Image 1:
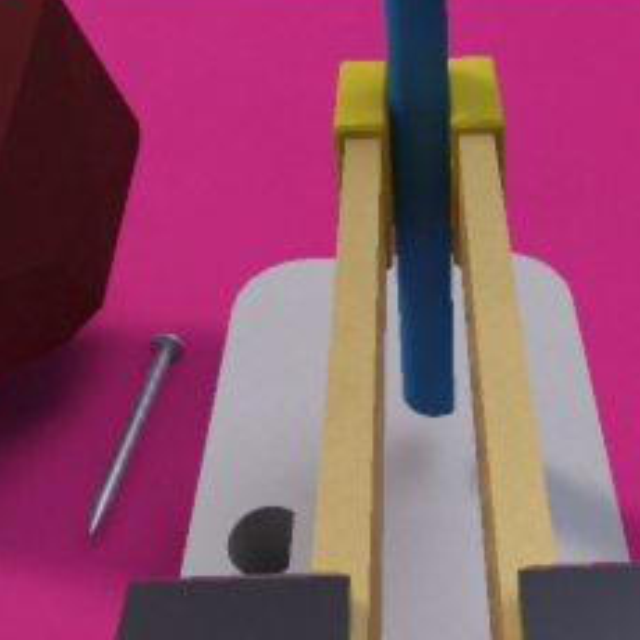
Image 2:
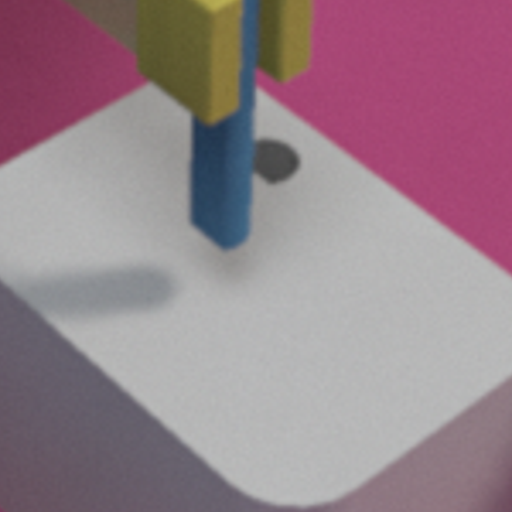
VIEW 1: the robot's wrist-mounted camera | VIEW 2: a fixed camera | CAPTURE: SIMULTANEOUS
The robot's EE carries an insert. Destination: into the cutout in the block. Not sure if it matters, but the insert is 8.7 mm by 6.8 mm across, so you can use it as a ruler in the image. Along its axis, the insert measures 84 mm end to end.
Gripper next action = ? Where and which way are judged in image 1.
Move the insert 23 mm left and 11 mm to the near side. Then guide it straight in.
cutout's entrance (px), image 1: (267,540)
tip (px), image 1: (435,391)
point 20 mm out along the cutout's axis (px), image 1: (252,423)
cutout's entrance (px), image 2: (266,161)
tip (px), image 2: (219,229)
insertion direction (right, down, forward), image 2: [-0.05, 0.83, 0.55]
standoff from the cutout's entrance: 10 mm
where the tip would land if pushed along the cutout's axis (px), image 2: (218,280)
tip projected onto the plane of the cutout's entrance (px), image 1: (436,444)
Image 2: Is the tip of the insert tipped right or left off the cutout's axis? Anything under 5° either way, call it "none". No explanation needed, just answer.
none
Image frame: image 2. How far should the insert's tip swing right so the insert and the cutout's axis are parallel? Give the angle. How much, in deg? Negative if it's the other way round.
0.0
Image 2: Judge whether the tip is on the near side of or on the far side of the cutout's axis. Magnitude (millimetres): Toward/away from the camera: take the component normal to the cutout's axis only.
near side, 25 mm
